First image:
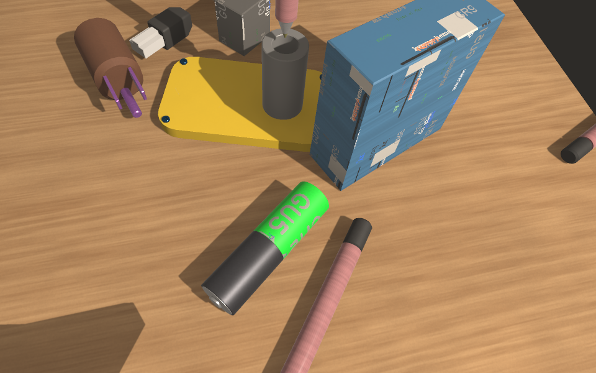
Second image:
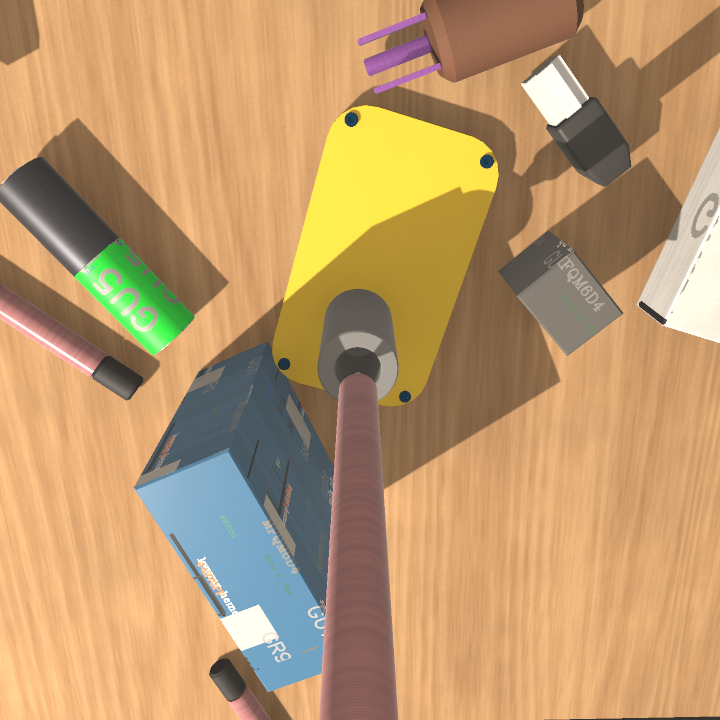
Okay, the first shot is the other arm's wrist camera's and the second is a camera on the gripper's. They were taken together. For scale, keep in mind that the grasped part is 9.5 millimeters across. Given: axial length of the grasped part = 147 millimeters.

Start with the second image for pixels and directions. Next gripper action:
It's lined up and straight, so push it straight in.
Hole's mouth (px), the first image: (285, 43)
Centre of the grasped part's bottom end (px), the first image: (285, 37)
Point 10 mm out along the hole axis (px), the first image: (286, 25)
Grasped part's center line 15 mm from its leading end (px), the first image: (286, 8)
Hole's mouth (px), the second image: (358, 369)
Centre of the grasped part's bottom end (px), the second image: (358, 373)
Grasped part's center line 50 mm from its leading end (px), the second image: (358, 470)
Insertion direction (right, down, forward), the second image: [0.00, -0.37, 0.93]
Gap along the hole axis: 4 mm
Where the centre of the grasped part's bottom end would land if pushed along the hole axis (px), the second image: (358, 368)
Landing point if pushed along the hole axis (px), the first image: (284, 43)
